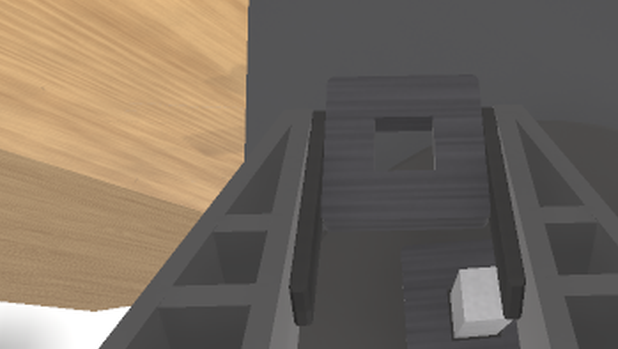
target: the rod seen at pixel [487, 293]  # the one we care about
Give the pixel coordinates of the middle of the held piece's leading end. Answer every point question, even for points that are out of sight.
(404, 156)
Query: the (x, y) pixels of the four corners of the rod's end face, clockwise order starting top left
(459, 269), (508, 265), (515, 317), (464, 321)
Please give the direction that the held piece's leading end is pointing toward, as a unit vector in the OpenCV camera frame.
[-0.02, 0.57, 0.82]
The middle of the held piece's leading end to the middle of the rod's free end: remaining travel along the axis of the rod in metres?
Can't tell exactly when looking along the axis: roughly 0.0000 to 0.0040 m. A look from the side would settle it.
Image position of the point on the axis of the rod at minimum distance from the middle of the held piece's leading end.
(488, 291)
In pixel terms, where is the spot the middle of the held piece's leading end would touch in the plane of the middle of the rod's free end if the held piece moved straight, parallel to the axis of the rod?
(404, 160)
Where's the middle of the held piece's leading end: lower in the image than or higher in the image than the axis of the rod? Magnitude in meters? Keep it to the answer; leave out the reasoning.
higher, 0.0179 m
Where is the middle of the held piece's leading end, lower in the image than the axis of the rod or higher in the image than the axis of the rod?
higher
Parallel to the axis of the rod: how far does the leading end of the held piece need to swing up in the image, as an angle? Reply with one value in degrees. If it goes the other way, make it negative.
+9
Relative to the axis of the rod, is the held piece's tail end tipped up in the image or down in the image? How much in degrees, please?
up, 9°
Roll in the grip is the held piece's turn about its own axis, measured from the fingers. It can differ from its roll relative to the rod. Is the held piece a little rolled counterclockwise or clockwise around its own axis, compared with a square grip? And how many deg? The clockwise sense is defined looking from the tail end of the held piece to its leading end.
0°
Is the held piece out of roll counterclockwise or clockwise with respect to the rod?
clockwise
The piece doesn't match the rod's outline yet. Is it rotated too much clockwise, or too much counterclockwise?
It's rotated too much clockwise.
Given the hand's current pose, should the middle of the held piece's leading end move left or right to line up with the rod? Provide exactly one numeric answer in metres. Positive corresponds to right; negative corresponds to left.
+0.0109
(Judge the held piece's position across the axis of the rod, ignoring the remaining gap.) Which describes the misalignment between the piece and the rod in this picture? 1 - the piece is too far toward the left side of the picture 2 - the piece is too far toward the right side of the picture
1
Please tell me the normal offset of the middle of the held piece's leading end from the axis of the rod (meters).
0.0210 m
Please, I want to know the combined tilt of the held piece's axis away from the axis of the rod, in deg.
9°
